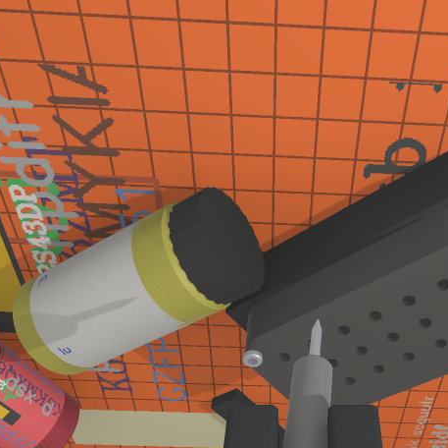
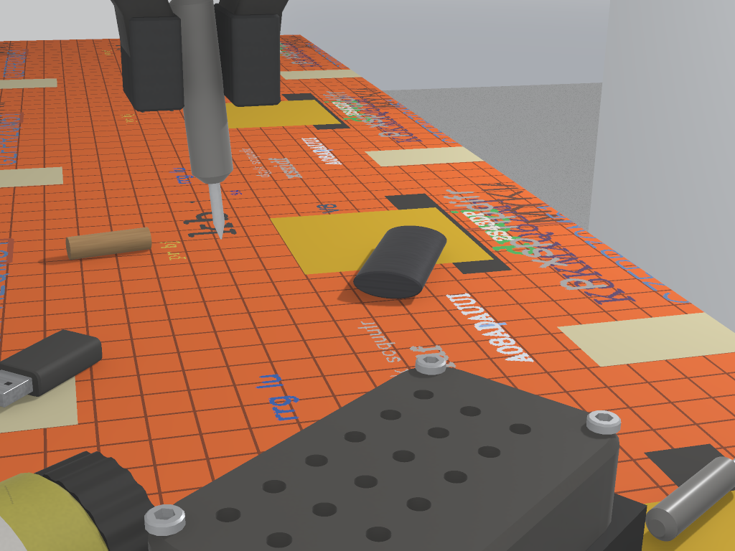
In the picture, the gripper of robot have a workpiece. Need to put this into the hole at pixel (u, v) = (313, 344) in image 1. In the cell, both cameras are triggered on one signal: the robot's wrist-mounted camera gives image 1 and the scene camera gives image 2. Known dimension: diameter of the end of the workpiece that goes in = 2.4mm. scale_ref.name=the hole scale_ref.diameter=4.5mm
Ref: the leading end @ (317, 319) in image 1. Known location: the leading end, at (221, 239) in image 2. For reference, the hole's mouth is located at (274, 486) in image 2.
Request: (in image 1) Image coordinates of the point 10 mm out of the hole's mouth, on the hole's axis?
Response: (313, 367)
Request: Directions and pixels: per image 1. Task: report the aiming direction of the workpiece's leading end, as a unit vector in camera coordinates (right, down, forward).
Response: [0.09, -0.66, 0.74]
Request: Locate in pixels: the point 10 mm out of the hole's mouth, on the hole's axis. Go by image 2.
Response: (273, 437)
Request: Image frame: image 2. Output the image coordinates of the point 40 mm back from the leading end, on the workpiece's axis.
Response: (196, 45)
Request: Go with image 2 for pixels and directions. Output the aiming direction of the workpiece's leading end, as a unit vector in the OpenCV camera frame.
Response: [0.07, 0.92, 0.38]
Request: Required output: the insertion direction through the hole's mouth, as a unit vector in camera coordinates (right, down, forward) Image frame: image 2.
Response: [-0.02, 0.94, 0.35]
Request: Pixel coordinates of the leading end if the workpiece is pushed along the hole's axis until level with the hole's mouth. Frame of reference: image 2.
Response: (225, 381)
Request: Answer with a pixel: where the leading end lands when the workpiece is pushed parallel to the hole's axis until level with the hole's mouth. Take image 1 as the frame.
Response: (315, 236)
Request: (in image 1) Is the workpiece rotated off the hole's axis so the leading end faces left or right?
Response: right
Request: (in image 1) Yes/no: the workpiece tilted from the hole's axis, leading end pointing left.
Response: no
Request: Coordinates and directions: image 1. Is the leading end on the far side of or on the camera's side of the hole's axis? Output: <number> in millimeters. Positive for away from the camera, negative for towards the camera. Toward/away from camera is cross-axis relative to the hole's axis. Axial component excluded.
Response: -44.7
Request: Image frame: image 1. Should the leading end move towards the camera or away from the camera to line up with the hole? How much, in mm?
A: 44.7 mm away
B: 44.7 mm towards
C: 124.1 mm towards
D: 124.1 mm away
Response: A
